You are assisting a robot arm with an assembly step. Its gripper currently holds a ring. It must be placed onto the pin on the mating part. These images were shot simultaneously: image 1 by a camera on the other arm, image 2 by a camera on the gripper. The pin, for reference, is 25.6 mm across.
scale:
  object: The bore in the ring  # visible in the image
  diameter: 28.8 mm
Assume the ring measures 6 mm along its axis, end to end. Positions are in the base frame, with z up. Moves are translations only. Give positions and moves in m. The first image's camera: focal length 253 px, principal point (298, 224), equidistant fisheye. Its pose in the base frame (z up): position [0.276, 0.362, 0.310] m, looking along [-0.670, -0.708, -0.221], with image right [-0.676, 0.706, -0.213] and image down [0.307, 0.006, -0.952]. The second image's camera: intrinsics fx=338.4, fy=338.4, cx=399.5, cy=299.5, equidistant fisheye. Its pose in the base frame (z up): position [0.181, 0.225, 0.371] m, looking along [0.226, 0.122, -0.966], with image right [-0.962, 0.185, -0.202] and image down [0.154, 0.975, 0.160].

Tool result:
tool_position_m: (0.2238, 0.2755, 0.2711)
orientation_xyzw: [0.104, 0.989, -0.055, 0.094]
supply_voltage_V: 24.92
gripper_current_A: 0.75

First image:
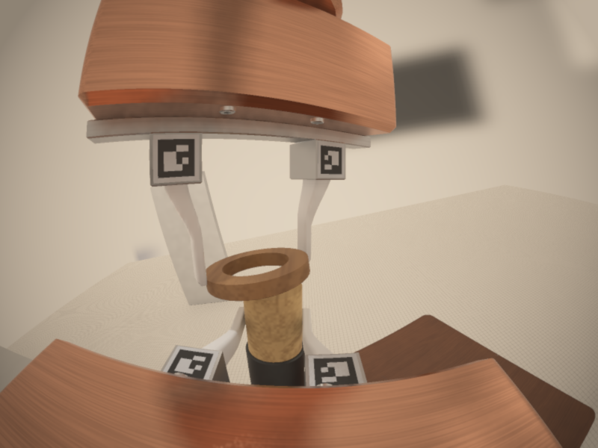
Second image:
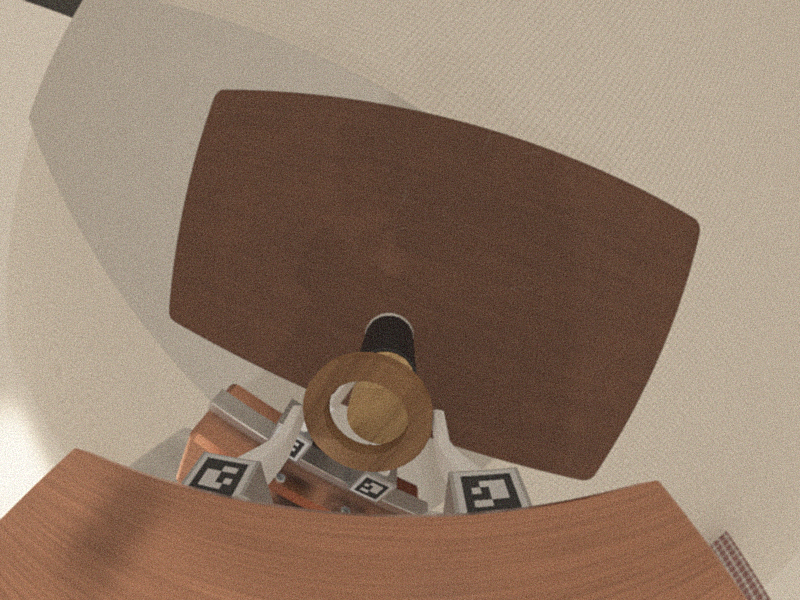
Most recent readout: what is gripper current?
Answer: 0.75 A

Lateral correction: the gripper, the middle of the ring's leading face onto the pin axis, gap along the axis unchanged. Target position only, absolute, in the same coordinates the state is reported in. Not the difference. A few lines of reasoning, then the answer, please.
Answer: Now at (0.2238, 0.2755, 0.2711)
Move by (-0.0030, 0.0055, -0.0012)
x: 0.2238 - 0.0030 = 0.2208
y: 0.2755 + 0.0055 = 0.2810
z: 0.2711 - 0.0012 = 0.2699
Final answer: (0.2208, 0.2810, 0.2699)
